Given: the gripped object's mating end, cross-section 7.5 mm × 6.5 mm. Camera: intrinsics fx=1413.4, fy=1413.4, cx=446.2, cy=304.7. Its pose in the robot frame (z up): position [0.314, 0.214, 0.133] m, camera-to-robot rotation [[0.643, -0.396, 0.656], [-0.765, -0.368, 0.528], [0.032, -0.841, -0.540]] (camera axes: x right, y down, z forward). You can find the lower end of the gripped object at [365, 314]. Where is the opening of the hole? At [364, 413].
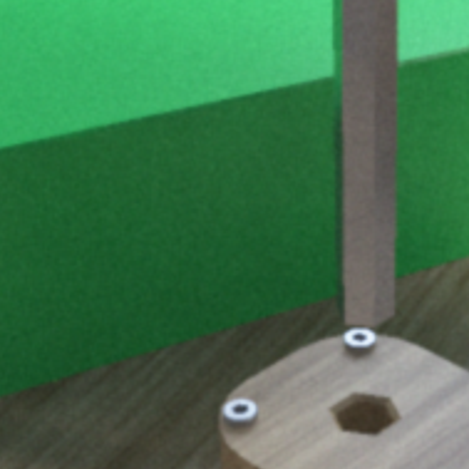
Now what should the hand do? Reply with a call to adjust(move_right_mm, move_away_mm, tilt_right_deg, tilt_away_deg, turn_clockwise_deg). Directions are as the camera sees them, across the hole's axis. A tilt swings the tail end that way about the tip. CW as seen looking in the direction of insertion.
adjust(0.0, 0.0, 0, 0, 0)
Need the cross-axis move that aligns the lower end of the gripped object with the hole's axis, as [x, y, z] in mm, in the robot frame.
[0.0, 0.0, 0.0]
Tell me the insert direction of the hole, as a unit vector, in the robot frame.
[0.00, 0.00, -1.00]
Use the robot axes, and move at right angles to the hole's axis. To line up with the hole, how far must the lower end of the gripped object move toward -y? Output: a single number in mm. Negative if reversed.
0.0
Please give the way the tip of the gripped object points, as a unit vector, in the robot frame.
[0.00, 0.00, -1.00]
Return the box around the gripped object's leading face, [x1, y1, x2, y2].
[341, 301, 389, 327]
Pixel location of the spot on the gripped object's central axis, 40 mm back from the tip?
[365, 12]
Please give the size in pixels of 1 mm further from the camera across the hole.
4.6
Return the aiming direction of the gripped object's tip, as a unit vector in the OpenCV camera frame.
[-0.03, 0.84, 0.54]
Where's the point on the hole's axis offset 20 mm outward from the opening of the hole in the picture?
[365, 285]
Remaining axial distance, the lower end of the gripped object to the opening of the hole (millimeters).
15.7 mm
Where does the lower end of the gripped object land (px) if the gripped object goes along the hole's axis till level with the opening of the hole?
[364, 413]
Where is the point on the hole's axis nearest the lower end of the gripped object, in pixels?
[365, 314]
